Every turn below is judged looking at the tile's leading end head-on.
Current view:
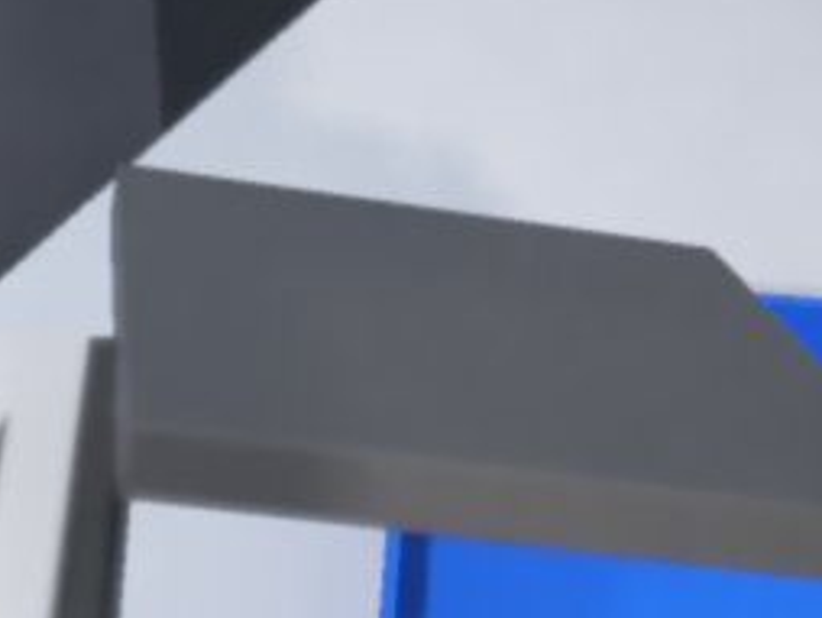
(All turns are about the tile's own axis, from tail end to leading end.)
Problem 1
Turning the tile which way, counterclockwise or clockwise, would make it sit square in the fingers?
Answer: clockwise
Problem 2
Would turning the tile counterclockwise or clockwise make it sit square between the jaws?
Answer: clockwise
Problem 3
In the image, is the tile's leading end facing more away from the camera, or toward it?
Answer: away
